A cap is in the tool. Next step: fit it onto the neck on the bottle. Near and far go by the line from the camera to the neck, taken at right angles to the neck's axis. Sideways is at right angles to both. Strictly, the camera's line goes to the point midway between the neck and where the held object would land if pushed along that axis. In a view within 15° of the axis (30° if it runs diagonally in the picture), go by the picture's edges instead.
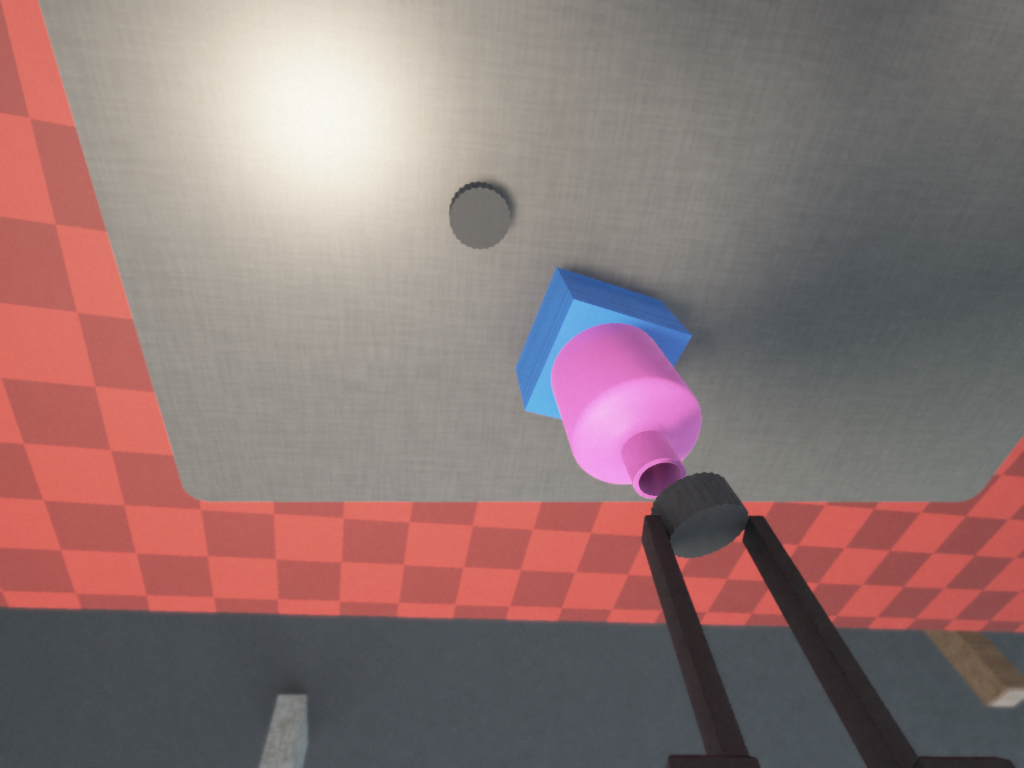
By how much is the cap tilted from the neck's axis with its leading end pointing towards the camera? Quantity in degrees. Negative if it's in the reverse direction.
8.8
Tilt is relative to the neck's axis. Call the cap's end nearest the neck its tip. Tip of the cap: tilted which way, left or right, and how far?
2.8° to the left
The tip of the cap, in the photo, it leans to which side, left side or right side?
left
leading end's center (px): (689, 500)
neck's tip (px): (660, 479)
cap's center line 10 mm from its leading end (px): (706, 528)
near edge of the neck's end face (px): (650, 462)
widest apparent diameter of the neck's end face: 54 px
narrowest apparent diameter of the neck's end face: 38 px
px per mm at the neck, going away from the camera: 2.3
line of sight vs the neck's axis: 47.2°
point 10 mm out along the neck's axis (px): (671, 502)
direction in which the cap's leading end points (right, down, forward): [-0.22, -0.61, 0.76]
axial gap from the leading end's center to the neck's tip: 11.3 mm
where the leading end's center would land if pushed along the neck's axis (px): (674, 474)
